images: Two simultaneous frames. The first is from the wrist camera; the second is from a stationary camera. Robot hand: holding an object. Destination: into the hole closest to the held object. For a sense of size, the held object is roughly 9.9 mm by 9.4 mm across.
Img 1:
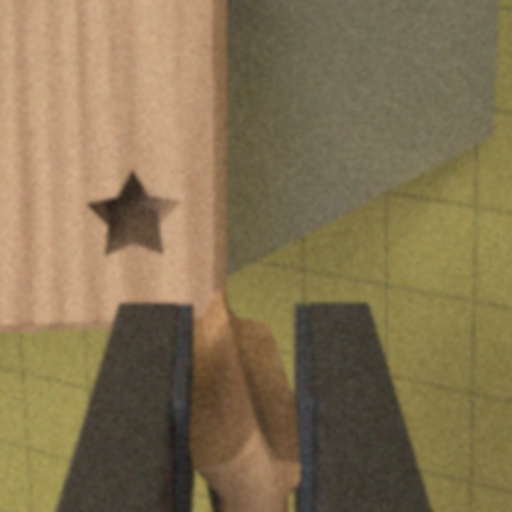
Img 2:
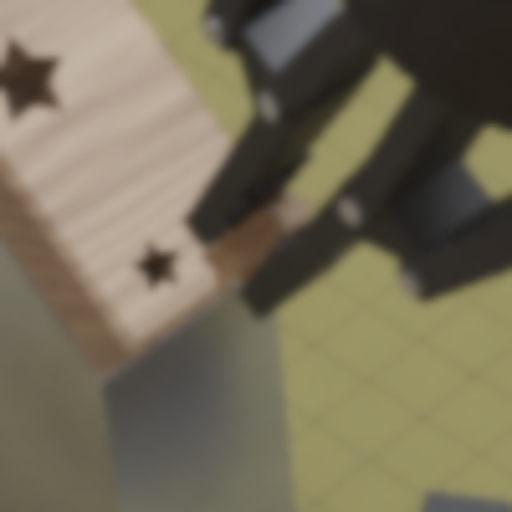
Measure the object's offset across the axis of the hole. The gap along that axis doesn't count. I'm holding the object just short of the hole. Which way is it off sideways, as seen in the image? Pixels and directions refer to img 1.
Right.
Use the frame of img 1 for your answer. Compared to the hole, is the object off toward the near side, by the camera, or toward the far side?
Toward the far side, 4 mm.
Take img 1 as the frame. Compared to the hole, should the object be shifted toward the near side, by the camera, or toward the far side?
Toward the near side, 4 mm.
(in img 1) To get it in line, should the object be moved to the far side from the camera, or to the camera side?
To the camera side, 4 mm.
